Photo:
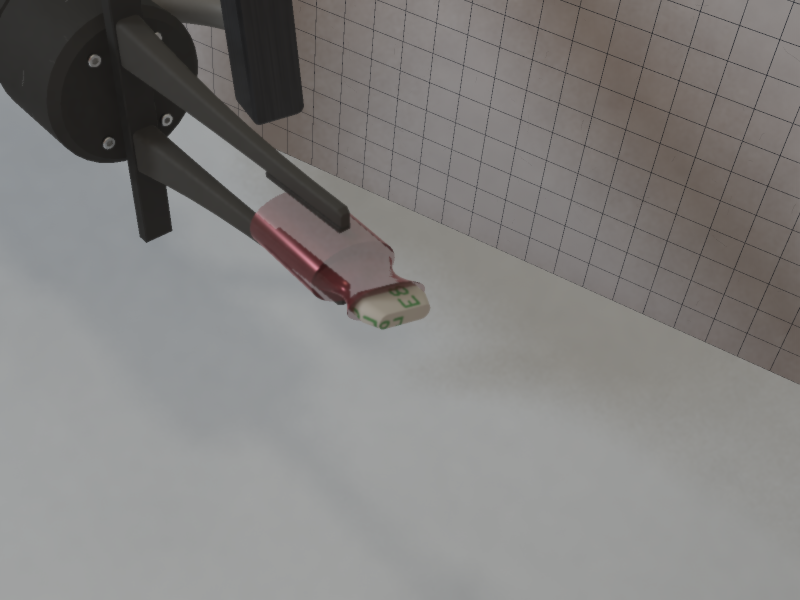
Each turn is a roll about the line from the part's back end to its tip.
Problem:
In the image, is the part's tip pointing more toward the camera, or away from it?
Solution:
Toward
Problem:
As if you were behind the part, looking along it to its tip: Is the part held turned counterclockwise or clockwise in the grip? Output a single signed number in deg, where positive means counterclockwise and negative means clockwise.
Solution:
+16
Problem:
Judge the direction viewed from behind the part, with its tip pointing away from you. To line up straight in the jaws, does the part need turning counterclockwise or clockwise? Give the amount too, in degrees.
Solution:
16 degrees clockwise
